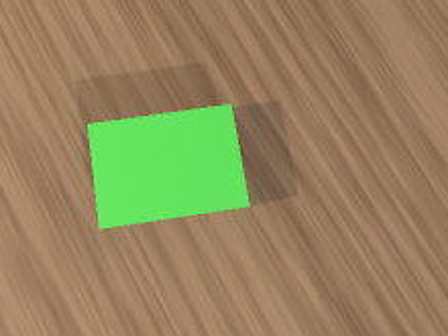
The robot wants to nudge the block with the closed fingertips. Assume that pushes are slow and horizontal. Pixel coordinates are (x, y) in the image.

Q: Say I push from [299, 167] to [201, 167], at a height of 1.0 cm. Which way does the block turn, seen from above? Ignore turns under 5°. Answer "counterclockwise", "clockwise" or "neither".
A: neither
